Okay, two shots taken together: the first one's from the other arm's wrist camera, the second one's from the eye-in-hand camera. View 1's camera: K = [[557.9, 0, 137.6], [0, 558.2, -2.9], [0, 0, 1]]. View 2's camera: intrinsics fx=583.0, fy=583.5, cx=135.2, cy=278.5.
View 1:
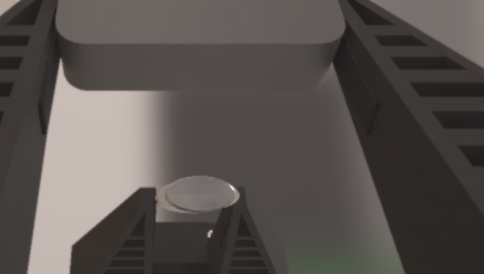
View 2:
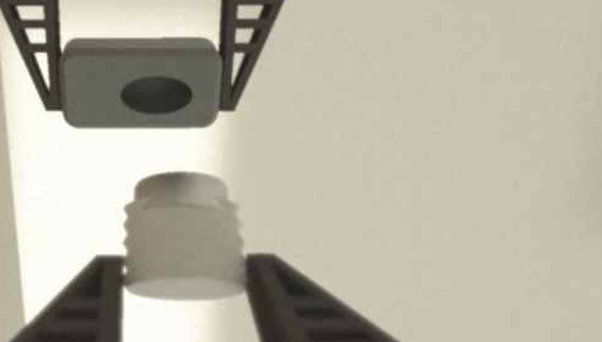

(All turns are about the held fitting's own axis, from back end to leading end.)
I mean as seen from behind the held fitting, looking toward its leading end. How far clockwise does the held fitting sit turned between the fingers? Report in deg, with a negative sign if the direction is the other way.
0
